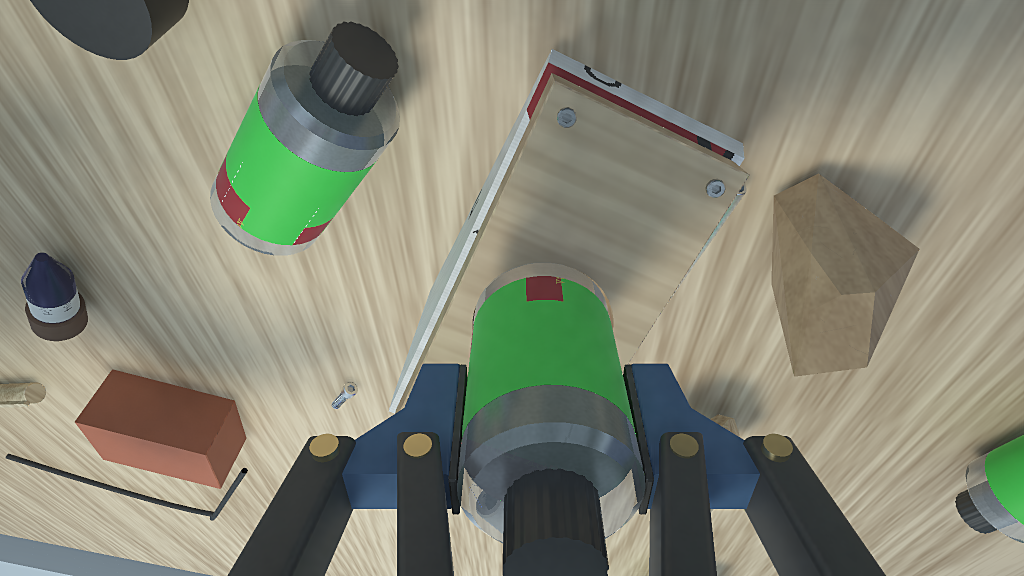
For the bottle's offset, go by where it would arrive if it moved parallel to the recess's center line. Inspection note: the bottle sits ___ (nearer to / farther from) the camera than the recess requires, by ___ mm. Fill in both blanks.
Nearer to, 7.2 mm
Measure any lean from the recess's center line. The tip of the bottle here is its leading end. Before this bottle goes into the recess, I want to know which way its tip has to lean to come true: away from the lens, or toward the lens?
Away from the lens
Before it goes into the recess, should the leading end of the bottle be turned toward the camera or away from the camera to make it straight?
away
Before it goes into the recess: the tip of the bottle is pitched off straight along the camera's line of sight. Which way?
Toward the lens
